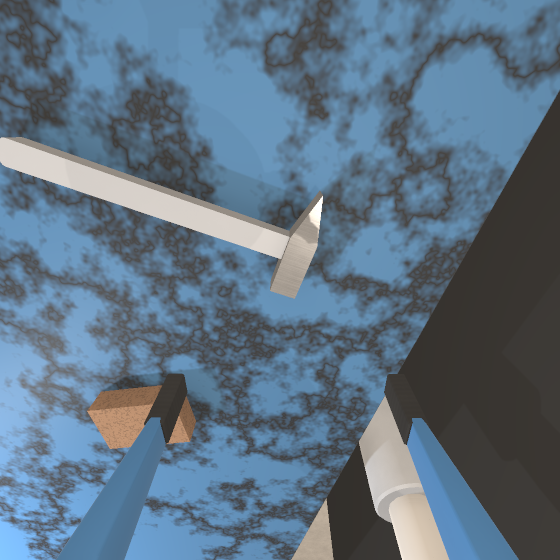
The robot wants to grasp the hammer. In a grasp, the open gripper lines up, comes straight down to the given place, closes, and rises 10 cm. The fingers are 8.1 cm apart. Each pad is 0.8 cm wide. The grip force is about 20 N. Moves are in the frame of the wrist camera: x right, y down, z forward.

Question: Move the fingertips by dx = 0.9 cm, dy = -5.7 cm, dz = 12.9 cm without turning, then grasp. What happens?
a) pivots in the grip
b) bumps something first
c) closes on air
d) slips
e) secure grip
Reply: e

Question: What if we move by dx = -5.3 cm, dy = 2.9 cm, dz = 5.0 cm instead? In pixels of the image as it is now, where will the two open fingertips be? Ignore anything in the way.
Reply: (121, 402) and (262, 403)

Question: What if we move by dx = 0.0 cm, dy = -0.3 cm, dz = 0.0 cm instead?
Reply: (186, 376) and (385, 376)

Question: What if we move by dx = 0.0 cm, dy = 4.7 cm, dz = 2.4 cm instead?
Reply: (201, 463) and (368, 464)

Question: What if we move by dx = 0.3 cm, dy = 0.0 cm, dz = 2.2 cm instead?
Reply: (206, 367) and (375, 367)

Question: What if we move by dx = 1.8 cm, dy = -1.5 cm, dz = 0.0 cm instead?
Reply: (230, 347) and (430, 347)

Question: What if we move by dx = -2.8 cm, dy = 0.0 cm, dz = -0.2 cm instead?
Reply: (116, 384) and (317, 384)
